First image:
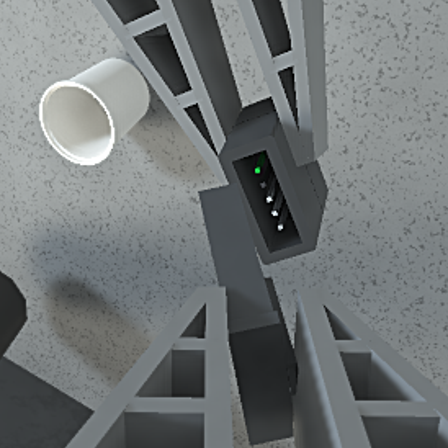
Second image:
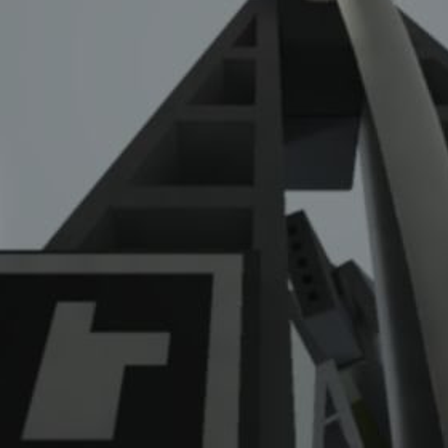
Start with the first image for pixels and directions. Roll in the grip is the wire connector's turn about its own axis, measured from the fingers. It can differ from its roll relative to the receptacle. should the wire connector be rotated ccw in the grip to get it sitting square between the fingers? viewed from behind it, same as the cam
no

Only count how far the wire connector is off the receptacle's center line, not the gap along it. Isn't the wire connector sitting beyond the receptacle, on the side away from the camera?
No

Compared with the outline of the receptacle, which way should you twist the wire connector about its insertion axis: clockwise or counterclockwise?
Twist it counterclockwise.

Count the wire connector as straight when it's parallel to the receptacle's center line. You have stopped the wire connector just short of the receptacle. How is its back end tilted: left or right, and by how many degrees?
Right, 19.5°

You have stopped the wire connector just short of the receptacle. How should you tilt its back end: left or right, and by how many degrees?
Left, 19.5°

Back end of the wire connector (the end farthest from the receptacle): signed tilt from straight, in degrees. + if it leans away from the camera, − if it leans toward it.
2.1°

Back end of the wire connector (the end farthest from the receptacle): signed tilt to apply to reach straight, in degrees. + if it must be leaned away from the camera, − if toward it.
-2.1°

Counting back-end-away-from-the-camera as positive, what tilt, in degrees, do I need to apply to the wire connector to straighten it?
-2.1 degrees

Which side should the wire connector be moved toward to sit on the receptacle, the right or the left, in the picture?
right
